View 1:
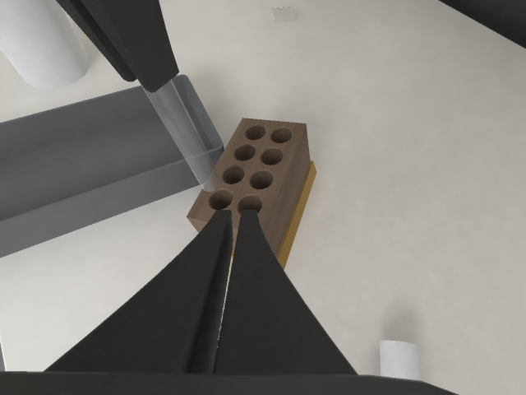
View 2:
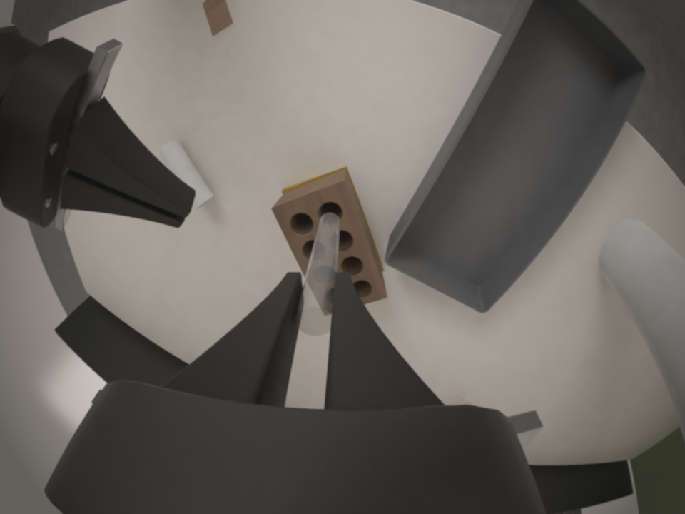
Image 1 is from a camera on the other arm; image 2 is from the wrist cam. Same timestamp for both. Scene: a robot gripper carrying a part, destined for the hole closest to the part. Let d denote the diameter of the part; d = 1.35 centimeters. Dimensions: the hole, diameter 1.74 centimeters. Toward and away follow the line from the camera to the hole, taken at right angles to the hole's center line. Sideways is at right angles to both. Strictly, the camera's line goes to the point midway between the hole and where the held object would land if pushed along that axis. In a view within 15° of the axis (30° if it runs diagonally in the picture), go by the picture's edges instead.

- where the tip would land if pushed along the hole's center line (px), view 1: (220, 198)
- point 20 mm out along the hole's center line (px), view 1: (211, 181)
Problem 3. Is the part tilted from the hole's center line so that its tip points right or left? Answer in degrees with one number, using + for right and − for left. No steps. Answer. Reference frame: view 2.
0
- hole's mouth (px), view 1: (220, 199)
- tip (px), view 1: (212, 184)
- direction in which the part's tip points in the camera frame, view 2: [0.01, -0.45, 0.89]
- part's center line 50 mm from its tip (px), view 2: (324, 255)
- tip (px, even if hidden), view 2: (330, 221)
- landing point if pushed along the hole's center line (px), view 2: (331, 214)
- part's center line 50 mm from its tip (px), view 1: (181, 127)
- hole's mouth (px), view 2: (330, 214)
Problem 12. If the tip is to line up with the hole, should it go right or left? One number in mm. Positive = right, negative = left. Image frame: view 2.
-0.6
